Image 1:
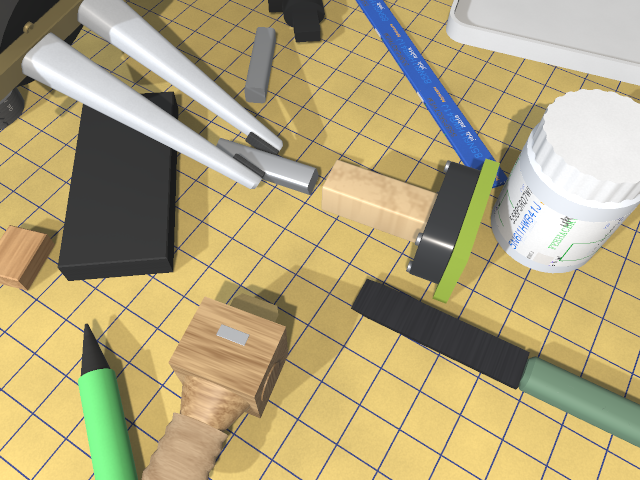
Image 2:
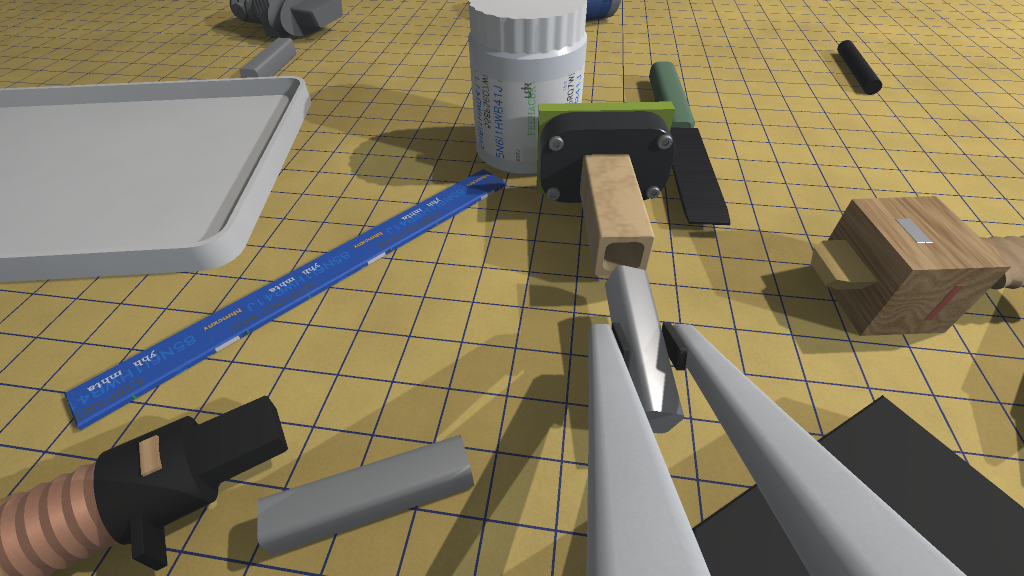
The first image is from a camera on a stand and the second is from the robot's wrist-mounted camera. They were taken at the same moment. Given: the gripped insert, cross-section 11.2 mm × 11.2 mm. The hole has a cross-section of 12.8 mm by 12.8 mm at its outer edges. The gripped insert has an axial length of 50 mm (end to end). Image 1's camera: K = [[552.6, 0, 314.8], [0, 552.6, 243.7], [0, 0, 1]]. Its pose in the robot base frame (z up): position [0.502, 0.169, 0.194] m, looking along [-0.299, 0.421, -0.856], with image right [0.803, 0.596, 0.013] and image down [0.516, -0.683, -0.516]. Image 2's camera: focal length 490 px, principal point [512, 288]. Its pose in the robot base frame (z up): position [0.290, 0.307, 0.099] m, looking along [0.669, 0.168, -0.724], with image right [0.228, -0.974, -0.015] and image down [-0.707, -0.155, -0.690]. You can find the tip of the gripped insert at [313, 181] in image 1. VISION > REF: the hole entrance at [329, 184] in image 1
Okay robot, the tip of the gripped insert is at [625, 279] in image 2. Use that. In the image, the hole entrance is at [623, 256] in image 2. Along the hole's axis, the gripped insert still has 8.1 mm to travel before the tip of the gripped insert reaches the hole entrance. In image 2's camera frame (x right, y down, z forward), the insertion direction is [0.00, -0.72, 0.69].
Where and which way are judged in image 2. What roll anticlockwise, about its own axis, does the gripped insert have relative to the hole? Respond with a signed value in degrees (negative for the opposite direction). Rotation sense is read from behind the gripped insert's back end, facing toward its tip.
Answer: -18
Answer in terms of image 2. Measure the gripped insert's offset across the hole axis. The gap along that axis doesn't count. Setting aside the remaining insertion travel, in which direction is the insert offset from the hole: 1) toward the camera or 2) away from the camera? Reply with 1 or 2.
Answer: 2
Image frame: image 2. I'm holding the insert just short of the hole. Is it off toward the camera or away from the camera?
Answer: It's off away from the camera.
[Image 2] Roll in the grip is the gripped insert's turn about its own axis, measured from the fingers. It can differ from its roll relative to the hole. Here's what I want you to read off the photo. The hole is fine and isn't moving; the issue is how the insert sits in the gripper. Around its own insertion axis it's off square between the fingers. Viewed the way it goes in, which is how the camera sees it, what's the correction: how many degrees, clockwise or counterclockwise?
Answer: 18 degrees counterclockwise
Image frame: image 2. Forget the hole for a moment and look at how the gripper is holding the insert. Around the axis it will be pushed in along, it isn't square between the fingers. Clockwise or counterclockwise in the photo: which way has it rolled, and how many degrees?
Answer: clockwise, 18 degrees
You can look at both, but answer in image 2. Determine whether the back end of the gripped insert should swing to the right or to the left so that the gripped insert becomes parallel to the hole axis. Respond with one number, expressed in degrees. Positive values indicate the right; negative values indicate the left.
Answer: +1
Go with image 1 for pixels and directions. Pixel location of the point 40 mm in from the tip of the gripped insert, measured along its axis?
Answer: [238, 157]
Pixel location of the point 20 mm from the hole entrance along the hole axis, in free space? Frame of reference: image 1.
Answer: [290, 170]
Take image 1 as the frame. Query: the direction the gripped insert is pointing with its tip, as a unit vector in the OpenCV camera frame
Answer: [0.92, 0.32, -0.22]
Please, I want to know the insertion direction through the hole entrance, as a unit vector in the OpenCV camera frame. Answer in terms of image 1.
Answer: [0.92, 0.34, -0.19]
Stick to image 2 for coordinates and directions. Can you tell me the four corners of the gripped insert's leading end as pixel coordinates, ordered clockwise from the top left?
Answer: [617, 264], [649, 271], [633, 293], [602, 286]
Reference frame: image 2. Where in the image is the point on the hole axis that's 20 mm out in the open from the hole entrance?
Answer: [633, 301]
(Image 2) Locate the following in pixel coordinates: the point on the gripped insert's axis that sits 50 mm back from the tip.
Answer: [656, 421]
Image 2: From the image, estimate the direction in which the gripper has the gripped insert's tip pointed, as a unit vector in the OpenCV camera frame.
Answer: [-0.01, -0.75, 0.66]
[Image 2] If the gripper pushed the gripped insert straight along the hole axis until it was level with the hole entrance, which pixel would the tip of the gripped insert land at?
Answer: [621, 261]
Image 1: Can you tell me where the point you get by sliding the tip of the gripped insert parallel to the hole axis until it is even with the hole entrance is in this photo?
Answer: [329, 187]
